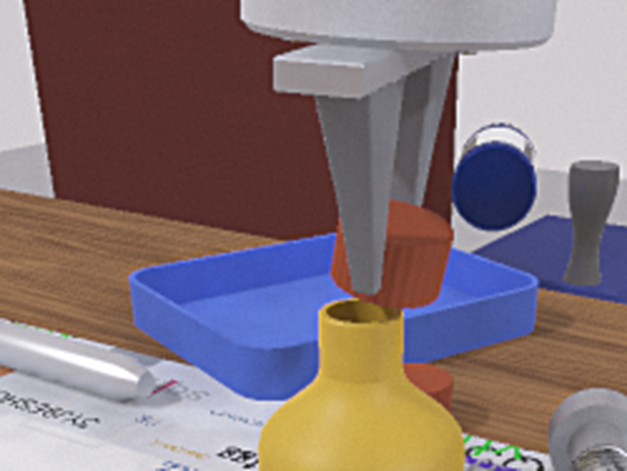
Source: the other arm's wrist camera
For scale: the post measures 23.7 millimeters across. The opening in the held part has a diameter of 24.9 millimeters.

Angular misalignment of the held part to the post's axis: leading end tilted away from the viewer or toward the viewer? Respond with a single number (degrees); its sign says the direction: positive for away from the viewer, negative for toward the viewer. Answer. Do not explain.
8

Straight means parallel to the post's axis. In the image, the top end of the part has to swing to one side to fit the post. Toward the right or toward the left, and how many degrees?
Toward the left, 10°
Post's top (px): (361, 311)
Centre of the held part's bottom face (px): (385, 282)
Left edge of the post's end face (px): (320, 311)
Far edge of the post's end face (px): (361, 298)
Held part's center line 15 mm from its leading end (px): (396, 229)
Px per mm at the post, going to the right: 3.6
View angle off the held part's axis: 66°
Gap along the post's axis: 0.009 m
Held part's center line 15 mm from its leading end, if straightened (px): (385, 225)
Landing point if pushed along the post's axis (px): (384, 313)
